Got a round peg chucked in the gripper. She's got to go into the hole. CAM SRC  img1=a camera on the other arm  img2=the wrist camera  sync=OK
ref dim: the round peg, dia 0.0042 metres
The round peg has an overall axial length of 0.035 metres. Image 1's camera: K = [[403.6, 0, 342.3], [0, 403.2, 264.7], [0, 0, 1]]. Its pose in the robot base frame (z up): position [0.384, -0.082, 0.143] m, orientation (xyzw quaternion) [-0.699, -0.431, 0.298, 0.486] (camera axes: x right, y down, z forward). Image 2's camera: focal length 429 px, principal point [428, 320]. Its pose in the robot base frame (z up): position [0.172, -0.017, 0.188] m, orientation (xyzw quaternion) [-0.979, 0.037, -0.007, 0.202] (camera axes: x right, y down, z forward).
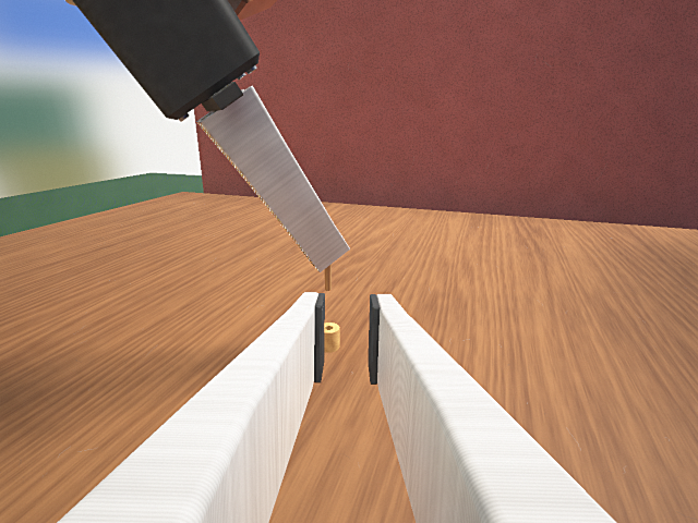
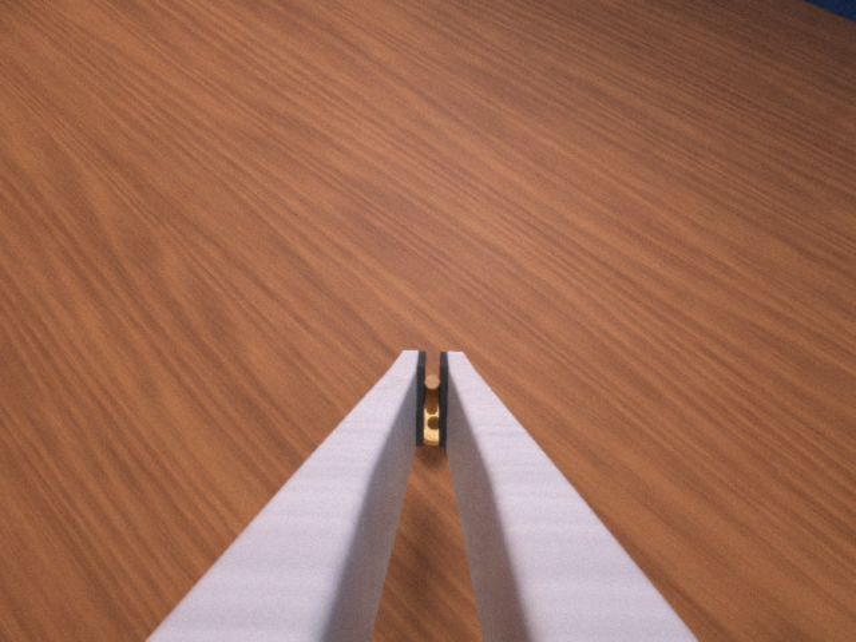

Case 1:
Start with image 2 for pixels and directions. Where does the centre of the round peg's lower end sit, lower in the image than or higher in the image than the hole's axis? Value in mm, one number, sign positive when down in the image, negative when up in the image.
-0.2
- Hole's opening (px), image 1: [328, 327]
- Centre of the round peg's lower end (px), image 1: [328, 289]
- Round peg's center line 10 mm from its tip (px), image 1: [328, 274]
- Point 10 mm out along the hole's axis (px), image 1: [328, 313]
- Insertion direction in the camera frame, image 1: [0.00, 0.94, 0.35]
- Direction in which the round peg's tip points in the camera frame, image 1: [0.00, 0.94, 0.35]
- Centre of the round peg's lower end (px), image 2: [431, 409]
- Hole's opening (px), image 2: [434, 423]
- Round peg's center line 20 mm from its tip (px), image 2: [432, 394]
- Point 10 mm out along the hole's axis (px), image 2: [434, 418]
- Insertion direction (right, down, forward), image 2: [0.00, 0.40, 0.92]
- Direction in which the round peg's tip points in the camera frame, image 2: [0.00, 0.40, 0.92]
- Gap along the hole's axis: 26.1 mm
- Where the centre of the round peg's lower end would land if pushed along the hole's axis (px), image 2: [431, 422]
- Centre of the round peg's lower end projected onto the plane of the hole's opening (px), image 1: [328, 326]
